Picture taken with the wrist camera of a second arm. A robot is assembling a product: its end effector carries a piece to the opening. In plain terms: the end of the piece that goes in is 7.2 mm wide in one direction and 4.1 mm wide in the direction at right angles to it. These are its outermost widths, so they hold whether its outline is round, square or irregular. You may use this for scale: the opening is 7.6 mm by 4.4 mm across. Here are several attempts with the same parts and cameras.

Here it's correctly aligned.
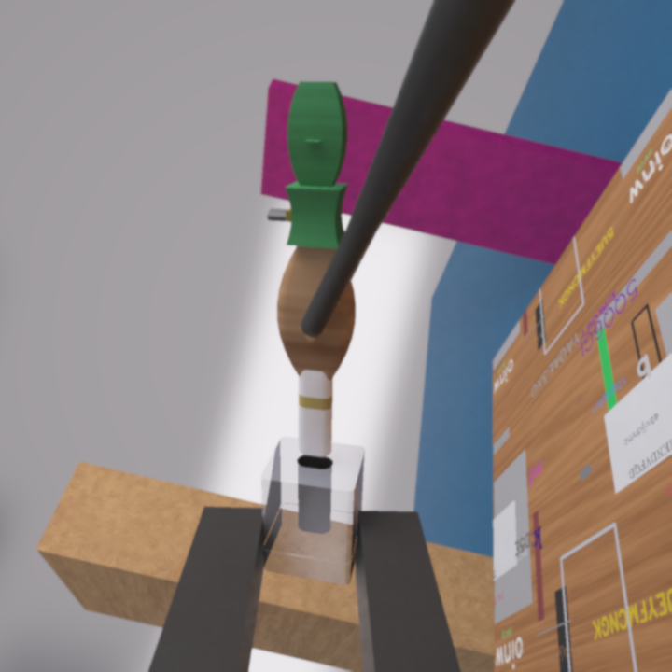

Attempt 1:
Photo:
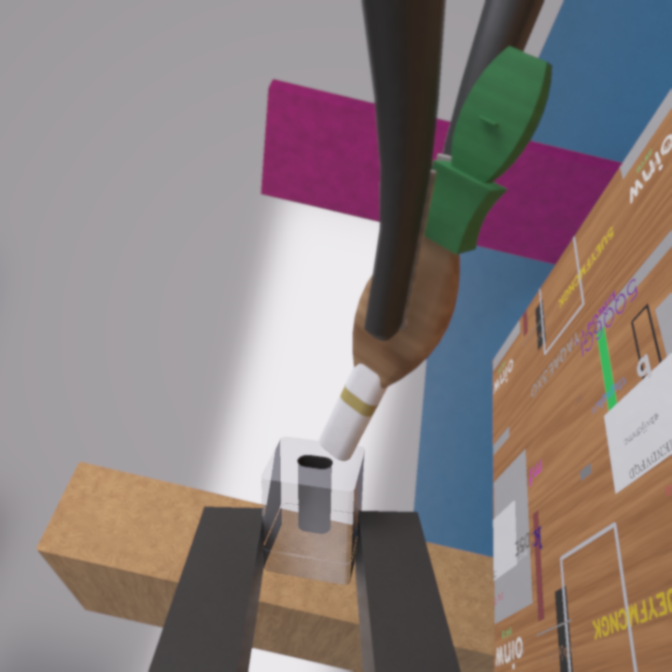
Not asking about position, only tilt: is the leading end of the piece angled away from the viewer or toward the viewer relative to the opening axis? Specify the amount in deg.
away, 7°
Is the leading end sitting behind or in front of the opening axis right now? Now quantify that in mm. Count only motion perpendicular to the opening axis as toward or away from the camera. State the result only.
in front, 11.3 mm
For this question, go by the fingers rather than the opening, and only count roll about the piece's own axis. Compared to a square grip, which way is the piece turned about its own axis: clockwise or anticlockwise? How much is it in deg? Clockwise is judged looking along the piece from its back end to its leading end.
clockwise, 4°
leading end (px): (334, 449)

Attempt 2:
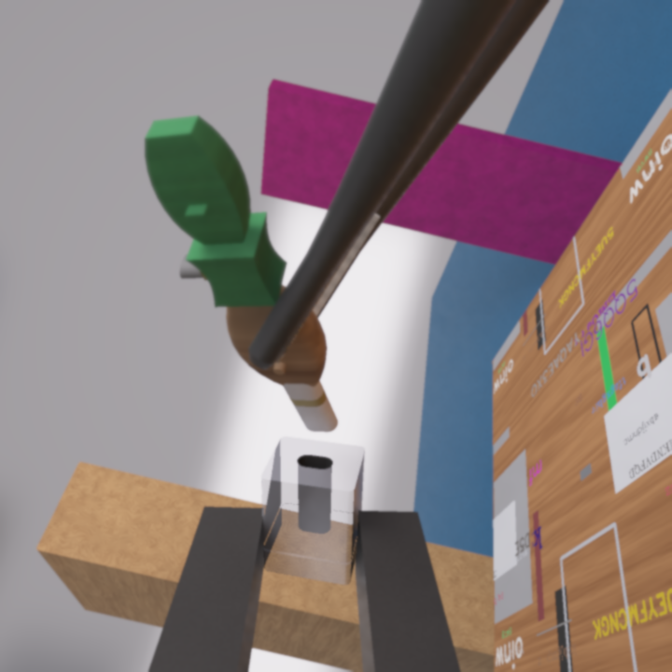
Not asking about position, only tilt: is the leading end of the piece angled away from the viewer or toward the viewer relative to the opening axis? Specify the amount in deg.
away, 32°
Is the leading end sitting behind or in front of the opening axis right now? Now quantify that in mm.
in front, 0.2 mm
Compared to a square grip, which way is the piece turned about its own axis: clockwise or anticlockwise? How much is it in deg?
clockwise, 5°
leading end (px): (322, 423)

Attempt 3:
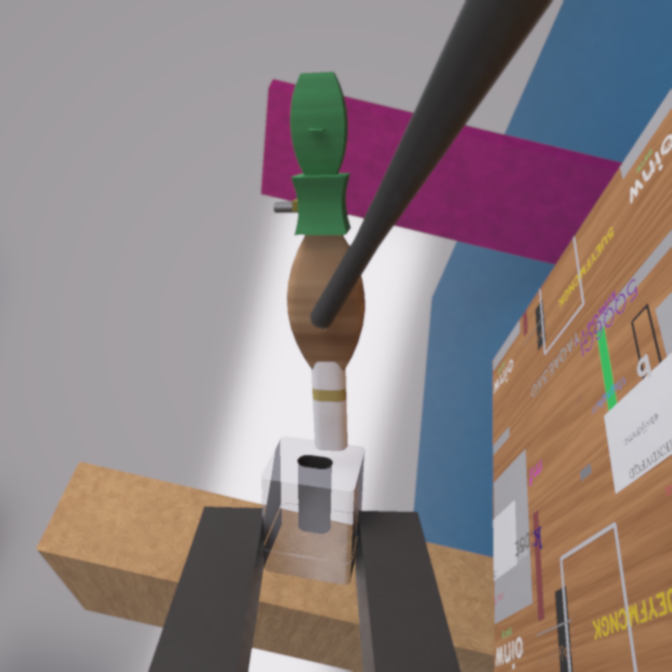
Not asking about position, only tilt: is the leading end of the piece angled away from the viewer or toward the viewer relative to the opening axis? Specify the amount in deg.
toward, 3°
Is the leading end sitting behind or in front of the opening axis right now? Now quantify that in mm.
in front, 0.7 mm
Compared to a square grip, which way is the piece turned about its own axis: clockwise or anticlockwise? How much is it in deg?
anticlockwise, 6°
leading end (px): (331, 446)

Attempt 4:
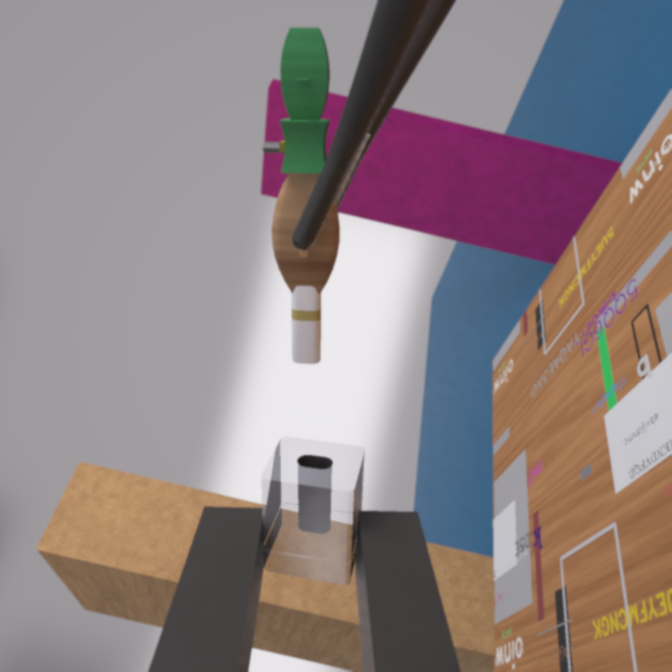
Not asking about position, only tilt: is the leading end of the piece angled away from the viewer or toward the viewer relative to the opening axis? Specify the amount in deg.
away, 1°
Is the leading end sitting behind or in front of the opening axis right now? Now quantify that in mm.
behind, 24.2 mm
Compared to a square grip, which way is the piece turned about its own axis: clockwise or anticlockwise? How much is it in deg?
anticlockwise, 7°
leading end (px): (306, 360)

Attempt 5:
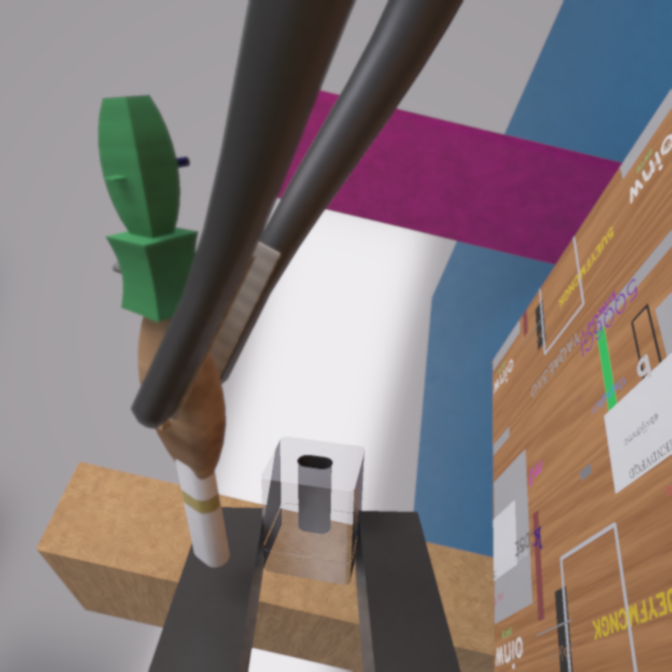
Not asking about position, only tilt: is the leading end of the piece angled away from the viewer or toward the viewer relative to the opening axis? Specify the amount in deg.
0°
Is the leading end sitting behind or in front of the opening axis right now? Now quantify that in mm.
in front, 25.9 mm
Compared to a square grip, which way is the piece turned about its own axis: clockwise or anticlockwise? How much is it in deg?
clockwise, 31°
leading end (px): (211, 554)
